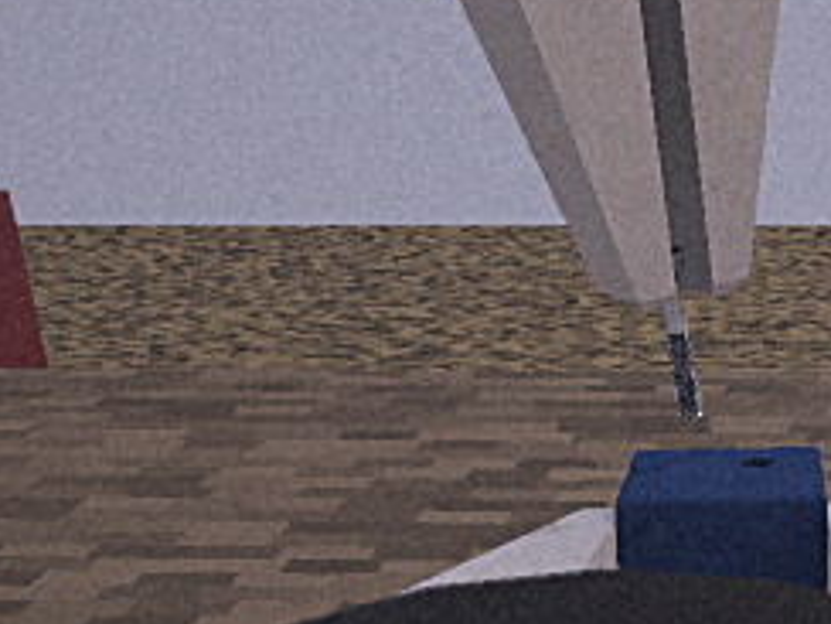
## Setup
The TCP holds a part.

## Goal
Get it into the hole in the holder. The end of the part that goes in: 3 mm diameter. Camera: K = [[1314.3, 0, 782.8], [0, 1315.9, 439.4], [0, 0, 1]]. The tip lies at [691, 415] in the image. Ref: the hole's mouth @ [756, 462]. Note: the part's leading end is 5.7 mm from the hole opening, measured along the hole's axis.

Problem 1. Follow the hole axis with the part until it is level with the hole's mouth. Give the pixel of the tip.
[692, 459]

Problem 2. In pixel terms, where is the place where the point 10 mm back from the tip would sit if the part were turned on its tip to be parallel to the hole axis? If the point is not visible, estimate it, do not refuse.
[688, 337]

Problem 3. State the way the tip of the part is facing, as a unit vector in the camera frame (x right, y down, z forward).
[0.14, 0.94, 0.30]
